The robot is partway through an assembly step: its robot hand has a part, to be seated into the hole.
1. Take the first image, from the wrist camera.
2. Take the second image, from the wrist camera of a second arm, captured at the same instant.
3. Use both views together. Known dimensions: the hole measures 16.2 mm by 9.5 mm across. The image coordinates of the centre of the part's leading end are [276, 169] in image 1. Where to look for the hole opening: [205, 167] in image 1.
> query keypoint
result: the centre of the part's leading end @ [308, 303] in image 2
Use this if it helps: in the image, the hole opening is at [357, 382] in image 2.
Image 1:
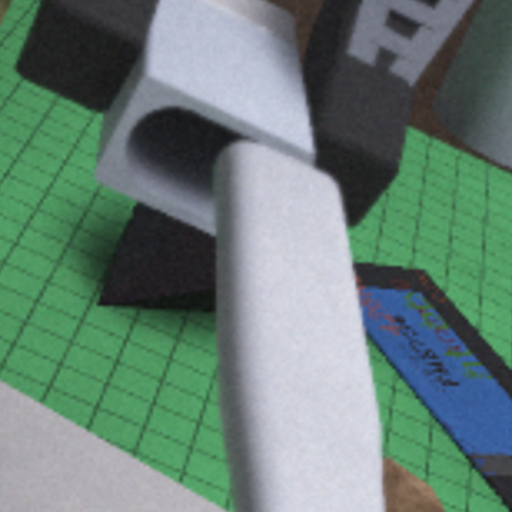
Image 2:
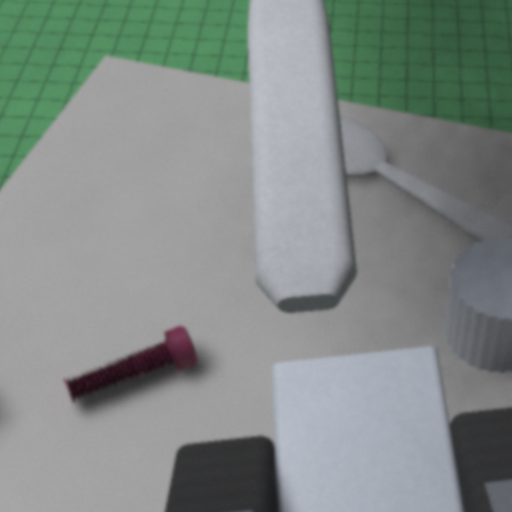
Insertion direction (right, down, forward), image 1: [-0.11, -0.44, 0.89]
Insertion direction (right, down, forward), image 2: [0.12, 0.80, -0.59]
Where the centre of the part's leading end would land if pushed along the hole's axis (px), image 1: [273, 140]
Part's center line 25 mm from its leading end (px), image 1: [286, 273]
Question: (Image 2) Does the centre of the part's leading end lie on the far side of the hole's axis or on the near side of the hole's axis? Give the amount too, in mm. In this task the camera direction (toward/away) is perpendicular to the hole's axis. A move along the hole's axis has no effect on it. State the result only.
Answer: 5 mm to the near side
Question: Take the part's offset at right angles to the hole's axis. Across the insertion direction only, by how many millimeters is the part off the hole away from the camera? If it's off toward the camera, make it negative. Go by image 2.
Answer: -5 mm
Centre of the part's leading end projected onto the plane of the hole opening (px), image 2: [312, 361]
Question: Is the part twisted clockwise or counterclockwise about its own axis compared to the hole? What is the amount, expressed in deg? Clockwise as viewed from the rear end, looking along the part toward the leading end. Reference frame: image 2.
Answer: 2° counterclockwise
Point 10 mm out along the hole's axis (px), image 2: [350, 312]
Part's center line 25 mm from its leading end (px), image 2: [297, 151]
